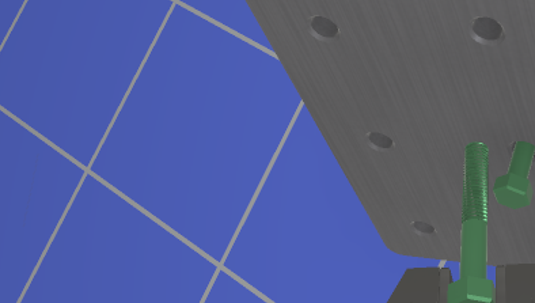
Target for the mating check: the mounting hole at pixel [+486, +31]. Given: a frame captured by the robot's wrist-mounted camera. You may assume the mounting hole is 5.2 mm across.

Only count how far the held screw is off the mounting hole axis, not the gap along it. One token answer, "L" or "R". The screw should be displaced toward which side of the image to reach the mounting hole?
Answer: L

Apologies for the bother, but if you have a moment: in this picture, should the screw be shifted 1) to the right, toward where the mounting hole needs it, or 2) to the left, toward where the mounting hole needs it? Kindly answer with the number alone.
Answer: 2

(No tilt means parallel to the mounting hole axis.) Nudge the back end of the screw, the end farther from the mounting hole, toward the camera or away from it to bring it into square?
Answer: Away from it

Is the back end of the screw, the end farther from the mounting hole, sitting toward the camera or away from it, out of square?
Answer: Toward the camera

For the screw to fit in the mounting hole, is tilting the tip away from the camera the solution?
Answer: No

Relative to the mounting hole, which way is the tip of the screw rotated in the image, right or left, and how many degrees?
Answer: Left, 13 degrees

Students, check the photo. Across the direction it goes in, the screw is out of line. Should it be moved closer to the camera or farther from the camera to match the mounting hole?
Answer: Closer
